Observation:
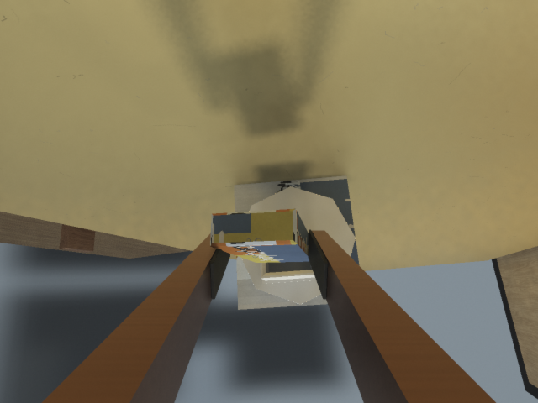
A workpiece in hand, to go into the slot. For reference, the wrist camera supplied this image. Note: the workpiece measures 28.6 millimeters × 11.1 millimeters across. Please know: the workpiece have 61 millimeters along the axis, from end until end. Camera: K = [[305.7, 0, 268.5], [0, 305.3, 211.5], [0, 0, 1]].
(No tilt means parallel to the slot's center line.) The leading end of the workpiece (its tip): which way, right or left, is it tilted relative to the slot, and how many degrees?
Right, 9°
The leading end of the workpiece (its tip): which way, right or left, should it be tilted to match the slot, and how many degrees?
Left, 9°
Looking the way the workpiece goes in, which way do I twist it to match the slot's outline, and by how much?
Counterclockwise, 4°
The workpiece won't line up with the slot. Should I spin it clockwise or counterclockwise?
Spin it 4° counterclockwise.
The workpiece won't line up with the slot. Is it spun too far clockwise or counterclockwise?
It's spun 4° too far clockwise.
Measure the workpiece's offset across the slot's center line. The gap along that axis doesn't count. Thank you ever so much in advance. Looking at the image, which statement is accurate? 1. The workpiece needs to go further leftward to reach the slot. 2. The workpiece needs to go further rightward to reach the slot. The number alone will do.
2
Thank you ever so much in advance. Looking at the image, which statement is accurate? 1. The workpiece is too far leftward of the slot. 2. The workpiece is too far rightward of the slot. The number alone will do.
1
